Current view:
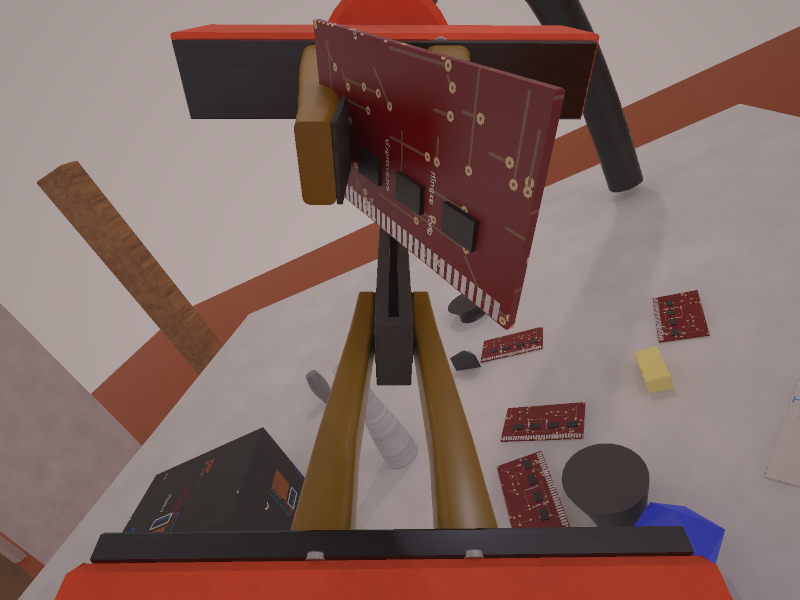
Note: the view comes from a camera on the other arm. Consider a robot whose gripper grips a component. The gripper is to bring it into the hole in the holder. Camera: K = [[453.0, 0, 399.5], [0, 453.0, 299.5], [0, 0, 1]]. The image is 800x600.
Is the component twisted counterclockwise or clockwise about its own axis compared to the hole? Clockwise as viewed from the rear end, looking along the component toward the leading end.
counterclockwise
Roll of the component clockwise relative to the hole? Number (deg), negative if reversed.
-32
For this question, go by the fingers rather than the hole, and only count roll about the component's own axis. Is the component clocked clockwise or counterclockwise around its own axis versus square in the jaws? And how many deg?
counterclockwise, 32°
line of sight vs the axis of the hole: 60°
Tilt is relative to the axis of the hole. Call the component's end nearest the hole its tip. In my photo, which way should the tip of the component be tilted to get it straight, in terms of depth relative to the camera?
Toward the camera
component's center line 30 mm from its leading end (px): [402, 79]
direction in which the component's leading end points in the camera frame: [-0.01, 0.78, 0.62]
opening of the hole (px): [393, 260]
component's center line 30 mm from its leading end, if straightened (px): [401, 76]
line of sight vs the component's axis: 59°
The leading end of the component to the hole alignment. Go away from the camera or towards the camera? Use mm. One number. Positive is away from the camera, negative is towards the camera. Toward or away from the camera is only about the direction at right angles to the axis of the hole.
55
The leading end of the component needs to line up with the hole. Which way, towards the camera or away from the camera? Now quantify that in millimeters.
away, 55 mm
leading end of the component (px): [401, 240]
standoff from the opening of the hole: 36 mm
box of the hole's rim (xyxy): [388, 220, 398, 315]
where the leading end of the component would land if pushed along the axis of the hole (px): [400, 370]
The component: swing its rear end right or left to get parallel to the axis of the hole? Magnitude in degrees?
0°
